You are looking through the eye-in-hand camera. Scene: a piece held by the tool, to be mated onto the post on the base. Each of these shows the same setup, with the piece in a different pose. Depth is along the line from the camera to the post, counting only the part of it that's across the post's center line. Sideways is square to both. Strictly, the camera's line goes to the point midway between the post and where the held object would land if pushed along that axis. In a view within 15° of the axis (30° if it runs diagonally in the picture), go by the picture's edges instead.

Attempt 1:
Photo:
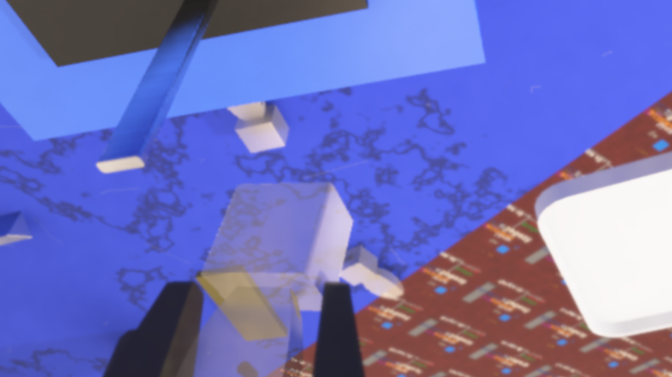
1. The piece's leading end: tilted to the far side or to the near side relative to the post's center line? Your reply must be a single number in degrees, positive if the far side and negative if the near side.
-7.9
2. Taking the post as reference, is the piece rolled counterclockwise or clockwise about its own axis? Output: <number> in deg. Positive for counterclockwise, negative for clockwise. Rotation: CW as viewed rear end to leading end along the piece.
0.9
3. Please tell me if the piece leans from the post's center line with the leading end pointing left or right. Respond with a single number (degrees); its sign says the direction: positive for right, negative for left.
5.5

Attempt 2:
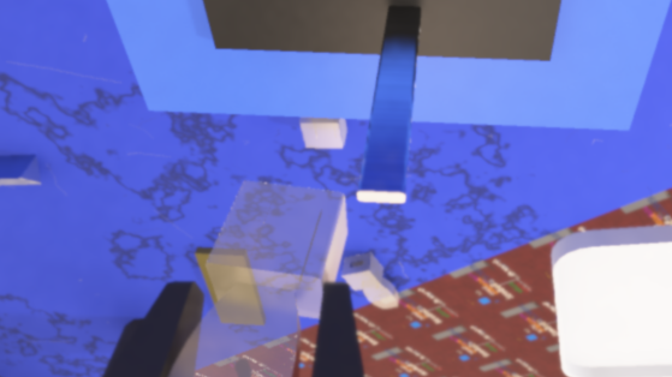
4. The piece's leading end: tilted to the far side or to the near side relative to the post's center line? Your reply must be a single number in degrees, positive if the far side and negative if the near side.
-0.9
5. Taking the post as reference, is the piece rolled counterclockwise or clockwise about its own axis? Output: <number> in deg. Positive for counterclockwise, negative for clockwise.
-1.6
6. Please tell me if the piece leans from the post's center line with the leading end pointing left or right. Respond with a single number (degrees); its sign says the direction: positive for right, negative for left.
4.2
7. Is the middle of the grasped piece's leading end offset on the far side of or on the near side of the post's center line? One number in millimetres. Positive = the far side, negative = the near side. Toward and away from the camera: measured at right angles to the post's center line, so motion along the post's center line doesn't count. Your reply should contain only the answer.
6.3

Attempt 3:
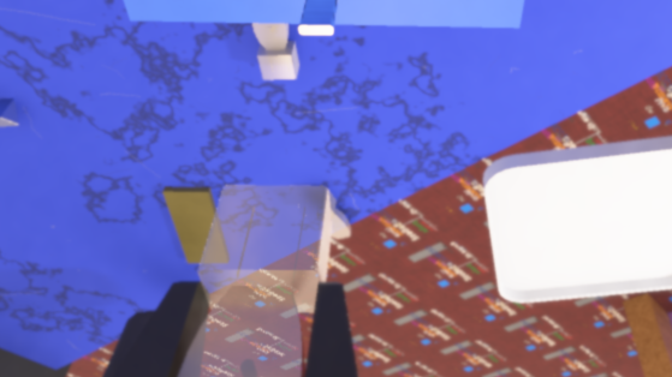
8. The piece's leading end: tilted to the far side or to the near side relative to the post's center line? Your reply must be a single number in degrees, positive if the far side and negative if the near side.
0.0
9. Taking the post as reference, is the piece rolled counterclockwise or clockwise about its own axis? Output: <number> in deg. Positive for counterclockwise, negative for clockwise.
0.0
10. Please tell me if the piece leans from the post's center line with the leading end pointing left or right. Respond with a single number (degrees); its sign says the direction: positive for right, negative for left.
0.0
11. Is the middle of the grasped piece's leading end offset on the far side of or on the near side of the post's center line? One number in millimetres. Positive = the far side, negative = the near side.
0.0
